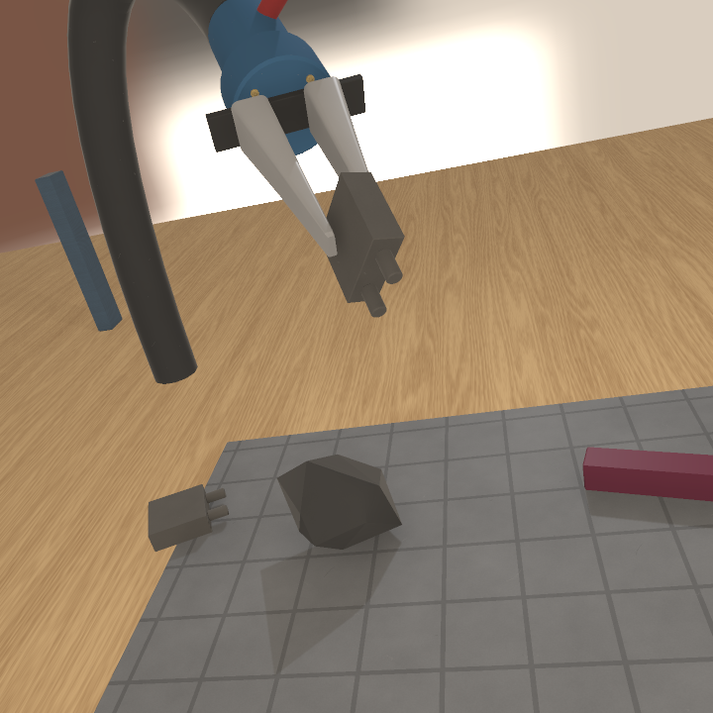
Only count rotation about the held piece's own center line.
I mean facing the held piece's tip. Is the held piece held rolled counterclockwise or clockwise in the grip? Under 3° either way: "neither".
Clockwise
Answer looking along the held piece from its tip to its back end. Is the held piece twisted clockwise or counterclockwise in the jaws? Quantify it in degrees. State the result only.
Clockwise, 19°
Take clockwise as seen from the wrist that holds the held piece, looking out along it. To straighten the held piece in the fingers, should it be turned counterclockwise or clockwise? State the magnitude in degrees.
Clockwise, 19°
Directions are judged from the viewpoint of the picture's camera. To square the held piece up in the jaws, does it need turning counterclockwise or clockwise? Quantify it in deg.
Counterclockwise, 19°
